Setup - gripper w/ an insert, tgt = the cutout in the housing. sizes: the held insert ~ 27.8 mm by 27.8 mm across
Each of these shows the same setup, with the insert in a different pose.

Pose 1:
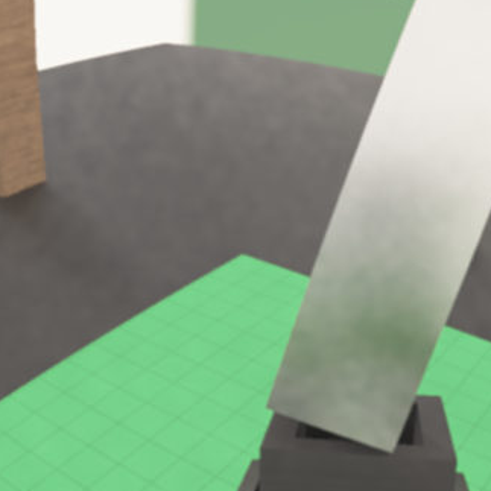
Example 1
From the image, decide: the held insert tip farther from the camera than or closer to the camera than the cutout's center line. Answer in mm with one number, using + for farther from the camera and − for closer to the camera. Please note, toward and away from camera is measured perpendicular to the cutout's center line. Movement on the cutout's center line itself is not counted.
-6
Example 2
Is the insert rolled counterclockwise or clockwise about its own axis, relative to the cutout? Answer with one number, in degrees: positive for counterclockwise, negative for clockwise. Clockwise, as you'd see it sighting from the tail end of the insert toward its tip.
0
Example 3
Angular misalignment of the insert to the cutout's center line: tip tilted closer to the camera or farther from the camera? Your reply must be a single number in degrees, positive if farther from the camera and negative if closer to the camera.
-1

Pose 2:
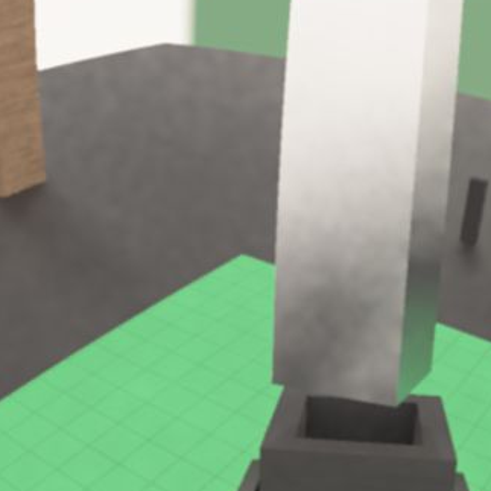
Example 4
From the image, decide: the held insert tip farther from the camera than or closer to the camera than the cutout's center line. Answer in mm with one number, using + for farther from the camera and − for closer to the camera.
-4
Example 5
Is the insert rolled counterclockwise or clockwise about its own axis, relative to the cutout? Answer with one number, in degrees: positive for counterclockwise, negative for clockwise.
-19
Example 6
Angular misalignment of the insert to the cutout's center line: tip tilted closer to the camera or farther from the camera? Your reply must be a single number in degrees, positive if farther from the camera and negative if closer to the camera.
0

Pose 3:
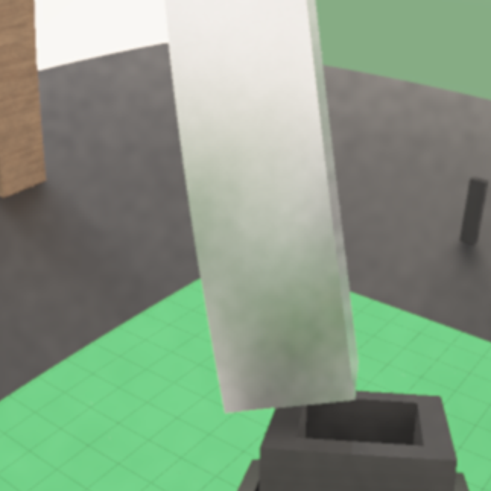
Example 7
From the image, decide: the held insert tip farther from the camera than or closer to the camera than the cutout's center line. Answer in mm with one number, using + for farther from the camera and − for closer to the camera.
-2
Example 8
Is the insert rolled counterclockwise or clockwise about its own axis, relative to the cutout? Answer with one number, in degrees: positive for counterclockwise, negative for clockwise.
0

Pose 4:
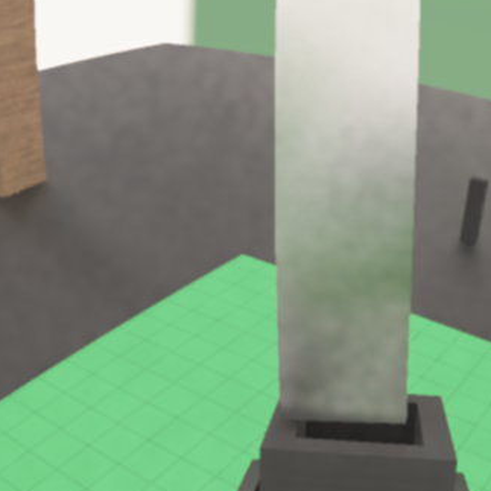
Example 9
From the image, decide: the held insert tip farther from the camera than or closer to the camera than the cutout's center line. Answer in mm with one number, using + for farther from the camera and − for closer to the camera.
4
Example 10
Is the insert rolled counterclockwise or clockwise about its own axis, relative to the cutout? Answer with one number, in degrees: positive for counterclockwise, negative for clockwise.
-2
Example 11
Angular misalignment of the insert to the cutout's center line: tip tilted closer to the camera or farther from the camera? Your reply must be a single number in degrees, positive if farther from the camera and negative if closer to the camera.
3

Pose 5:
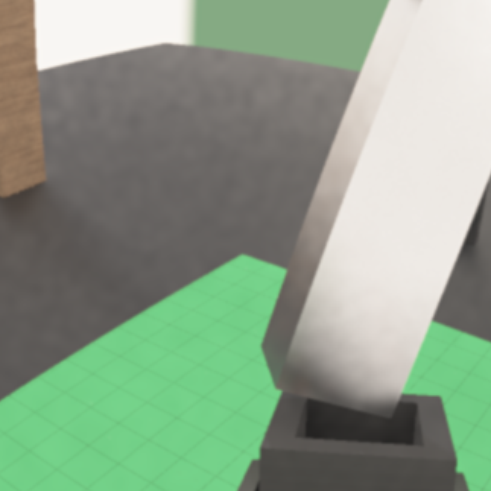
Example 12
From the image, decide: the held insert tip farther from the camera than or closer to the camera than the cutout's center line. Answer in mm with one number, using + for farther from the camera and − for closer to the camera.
5
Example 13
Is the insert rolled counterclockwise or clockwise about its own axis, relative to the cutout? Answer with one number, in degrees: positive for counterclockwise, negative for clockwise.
16
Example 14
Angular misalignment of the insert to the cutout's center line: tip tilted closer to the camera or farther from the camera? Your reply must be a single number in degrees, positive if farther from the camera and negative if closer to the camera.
0

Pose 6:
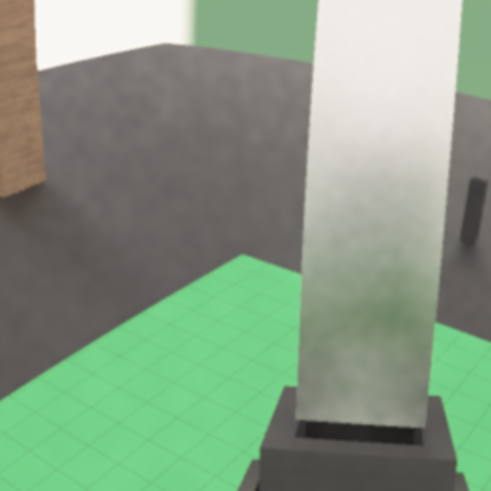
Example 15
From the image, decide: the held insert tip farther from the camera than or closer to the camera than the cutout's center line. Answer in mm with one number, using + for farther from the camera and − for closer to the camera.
0
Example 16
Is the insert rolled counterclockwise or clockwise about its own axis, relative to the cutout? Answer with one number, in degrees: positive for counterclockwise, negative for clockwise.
0
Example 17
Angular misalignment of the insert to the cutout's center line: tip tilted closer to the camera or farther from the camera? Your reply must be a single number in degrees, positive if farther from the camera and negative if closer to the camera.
0
